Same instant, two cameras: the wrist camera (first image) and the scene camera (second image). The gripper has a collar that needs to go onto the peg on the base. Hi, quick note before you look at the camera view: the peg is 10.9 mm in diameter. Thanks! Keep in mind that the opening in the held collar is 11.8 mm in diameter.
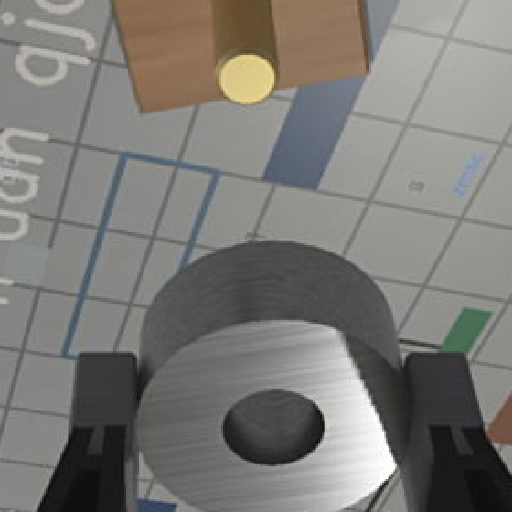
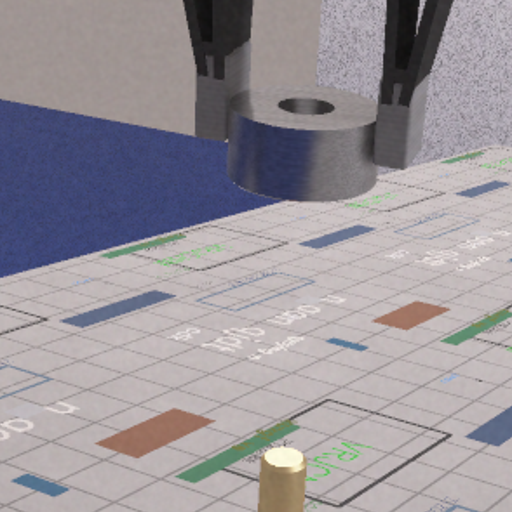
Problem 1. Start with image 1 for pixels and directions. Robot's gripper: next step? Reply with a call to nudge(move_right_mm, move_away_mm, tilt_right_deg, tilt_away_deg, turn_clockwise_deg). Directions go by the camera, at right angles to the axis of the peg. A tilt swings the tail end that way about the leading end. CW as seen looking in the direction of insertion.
nudge(0.0, 0.1, 0, 0, 0)
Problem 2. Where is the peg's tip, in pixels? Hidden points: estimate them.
[247, 79]
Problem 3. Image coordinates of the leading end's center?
[267, 344]
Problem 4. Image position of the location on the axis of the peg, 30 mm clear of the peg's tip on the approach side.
[254, 176]
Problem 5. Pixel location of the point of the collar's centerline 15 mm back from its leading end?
[273, 427]
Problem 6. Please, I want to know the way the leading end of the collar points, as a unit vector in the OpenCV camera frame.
[0.00, -0.61, 0.79]
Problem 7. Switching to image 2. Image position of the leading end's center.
[301, 176]
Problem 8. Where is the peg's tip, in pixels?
[284, 457]
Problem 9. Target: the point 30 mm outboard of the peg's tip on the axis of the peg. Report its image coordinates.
[291, 341]
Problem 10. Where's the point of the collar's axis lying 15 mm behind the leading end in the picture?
[306, 107]
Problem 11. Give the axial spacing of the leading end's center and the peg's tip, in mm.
69.2 mm
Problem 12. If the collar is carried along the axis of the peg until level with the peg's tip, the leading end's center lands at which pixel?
[284, 457]
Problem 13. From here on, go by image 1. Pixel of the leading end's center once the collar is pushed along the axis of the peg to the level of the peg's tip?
[247, 78]
